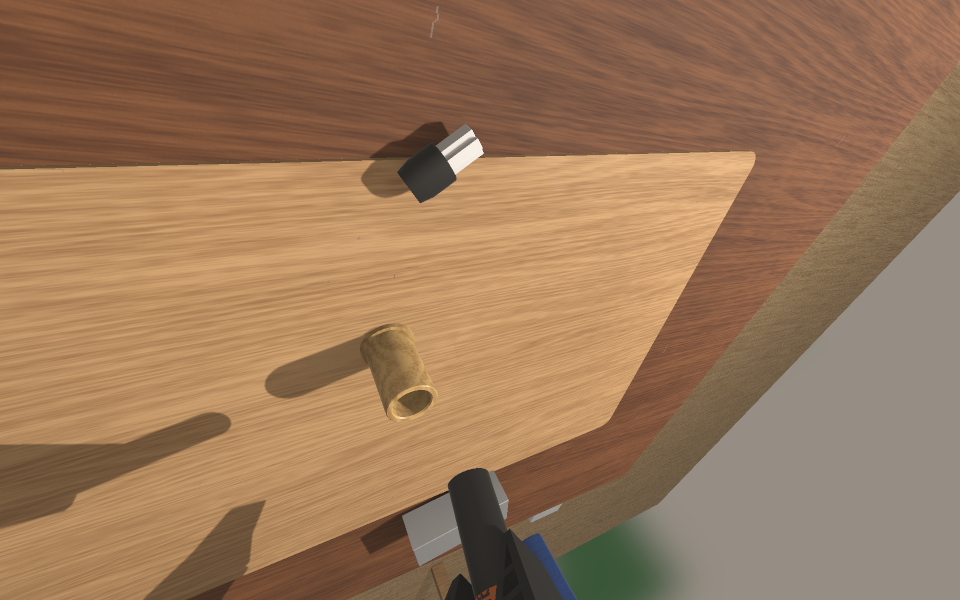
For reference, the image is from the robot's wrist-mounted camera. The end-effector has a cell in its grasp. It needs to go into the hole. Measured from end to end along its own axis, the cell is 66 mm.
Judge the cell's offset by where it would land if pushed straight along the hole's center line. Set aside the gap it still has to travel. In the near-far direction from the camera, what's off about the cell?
It's too far from the camera.

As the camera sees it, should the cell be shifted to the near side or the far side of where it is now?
the near side

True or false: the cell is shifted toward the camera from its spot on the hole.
False

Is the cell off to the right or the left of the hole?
It's off to the right.

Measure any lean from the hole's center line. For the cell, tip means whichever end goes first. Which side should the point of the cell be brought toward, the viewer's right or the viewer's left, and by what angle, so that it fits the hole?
The viewer's left, 8.6°

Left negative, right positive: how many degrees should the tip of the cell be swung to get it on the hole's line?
-8.6°

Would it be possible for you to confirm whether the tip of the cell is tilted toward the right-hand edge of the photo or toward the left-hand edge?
It is tilted toward the right-hand edge.
